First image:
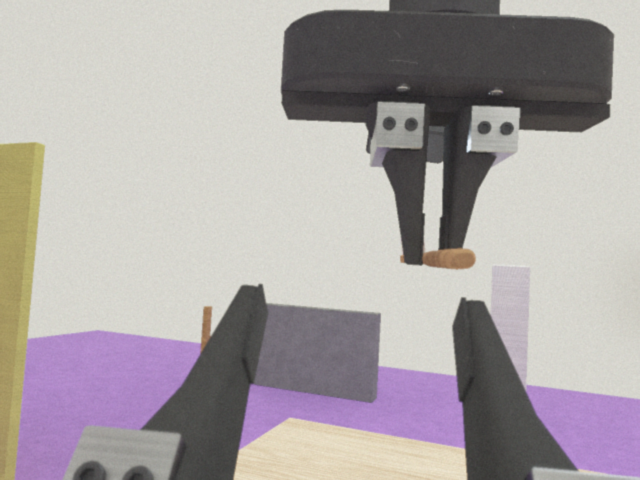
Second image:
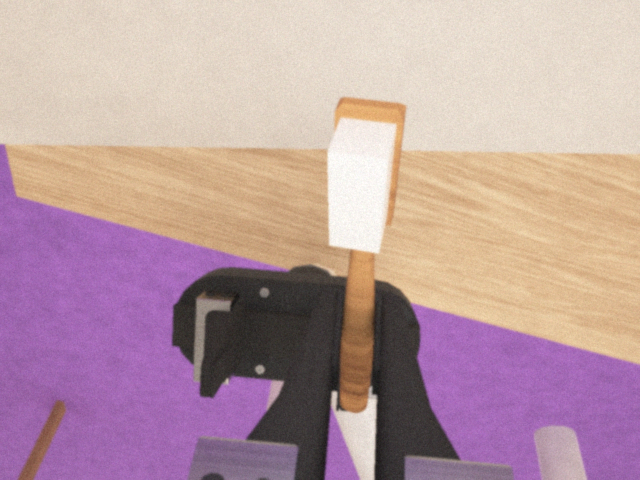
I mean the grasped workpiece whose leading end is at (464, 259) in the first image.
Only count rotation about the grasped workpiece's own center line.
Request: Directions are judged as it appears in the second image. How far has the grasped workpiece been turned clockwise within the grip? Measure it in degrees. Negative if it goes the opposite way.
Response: 8
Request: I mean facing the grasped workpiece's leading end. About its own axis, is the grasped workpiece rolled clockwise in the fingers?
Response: No
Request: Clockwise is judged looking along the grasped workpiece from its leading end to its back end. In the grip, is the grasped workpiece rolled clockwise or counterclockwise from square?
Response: Counterclockwise
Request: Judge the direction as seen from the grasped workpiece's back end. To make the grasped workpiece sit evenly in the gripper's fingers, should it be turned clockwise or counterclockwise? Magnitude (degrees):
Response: 8° counterclockwise
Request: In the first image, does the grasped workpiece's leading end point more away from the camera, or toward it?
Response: Toward
